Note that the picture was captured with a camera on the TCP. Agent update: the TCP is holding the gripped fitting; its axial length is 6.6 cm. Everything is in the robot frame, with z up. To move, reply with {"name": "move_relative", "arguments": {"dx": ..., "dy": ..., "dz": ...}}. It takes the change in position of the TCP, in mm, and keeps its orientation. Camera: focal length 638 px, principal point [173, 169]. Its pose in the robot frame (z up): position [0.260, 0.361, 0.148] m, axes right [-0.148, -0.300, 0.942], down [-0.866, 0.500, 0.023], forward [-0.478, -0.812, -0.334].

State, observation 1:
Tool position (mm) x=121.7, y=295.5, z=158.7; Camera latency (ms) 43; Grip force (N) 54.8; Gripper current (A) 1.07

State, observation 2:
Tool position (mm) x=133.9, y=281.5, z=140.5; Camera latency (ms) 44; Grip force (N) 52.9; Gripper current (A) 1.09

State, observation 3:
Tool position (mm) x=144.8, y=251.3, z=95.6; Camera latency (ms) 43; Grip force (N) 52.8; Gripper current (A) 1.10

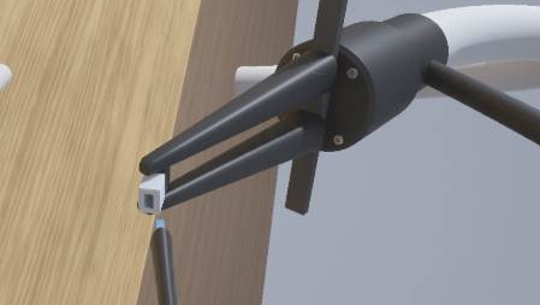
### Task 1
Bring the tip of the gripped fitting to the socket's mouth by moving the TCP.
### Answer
{"name": "move_relative", "arguments": {"dx": 2.3, "dy": -10.7, "dz": -7.1}}

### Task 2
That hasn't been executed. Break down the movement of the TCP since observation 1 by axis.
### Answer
x=23.1, y=-44.2, z=-63.1

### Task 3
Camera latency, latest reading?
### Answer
43 ms

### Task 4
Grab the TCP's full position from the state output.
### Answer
x=144.8, y=251.3, z=95.6

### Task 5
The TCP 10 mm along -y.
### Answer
{"name": "move_relative", "arguments": {"dx": 0.0, "dy": -10.0, "dz": 0.0}}
